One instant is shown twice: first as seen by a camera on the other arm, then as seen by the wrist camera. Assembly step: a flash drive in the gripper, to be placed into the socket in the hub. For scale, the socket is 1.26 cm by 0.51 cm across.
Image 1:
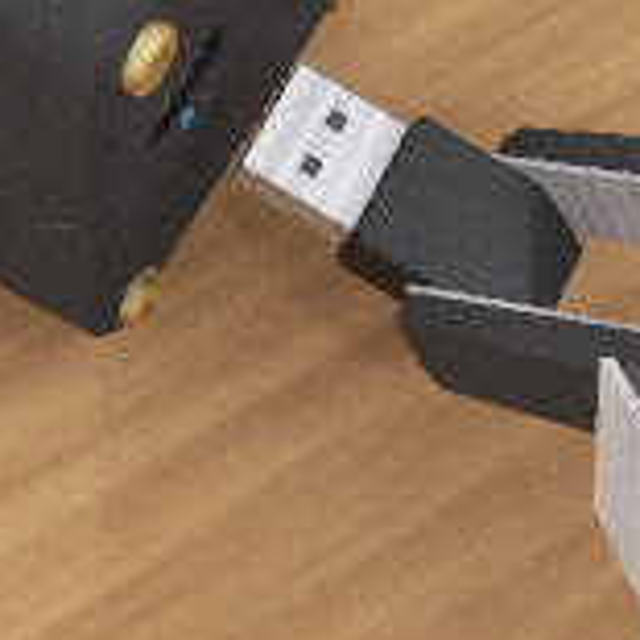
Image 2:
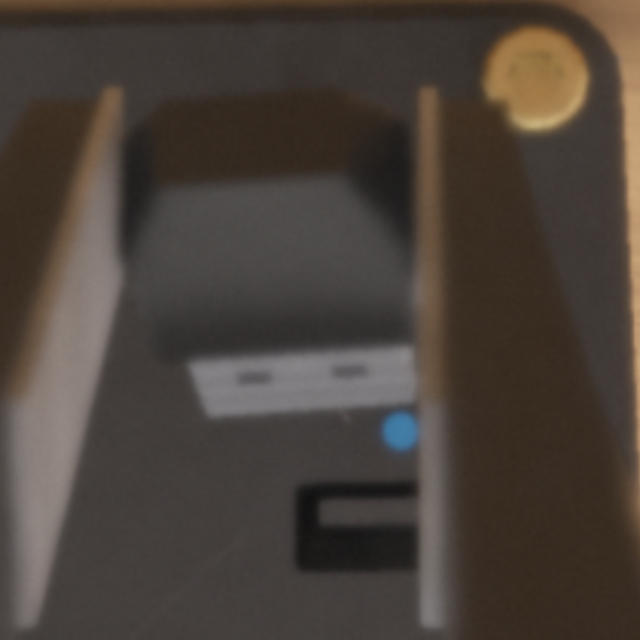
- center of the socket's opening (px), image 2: (402, 525)
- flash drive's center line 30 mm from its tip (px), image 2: (253, 148)
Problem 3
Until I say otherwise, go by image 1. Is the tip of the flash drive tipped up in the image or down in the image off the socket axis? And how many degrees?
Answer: up, 4°
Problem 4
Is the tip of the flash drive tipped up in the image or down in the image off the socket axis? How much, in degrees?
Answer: up, 4°
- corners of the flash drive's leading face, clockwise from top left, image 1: (299, 60), (240, 162), (228, 179), (286, 78)
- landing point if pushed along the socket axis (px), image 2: (315, 384)
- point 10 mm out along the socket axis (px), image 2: (399, 512)
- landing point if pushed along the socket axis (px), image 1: (210, 92)
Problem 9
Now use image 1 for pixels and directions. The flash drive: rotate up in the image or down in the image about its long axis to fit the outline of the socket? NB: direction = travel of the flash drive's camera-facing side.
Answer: up
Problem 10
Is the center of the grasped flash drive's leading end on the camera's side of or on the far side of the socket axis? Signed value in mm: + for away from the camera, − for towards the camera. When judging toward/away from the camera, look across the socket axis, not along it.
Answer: 9.6
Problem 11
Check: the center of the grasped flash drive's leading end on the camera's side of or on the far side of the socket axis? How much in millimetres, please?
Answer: far side, 9.6 mm
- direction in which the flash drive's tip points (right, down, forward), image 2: [0.06, 0.55, 0.83]
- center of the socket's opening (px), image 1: (185, 86)
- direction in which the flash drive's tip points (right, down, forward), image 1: [-0.86, -0.51, 0.04]
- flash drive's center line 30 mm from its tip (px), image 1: (545, 288)
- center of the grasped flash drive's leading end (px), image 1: (264, 119)
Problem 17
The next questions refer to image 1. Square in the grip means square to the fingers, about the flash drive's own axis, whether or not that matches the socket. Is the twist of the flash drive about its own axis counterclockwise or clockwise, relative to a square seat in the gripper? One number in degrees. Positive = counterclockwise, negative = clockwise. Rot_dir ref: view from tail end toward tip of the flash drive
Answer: 3
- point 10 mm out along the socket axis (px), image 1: (284, 136)
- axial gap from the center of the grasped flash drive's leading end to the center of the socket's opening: 5.7 mm
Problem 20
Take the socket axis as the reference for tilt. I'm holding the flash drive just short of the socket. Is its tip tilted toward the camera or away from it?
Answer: Toward the camera.
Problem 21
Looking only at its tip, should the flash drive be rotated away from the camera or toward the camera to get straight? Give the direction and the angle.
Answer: Away from the camera, 13°
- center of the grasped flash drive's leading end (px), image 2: (310, 372)
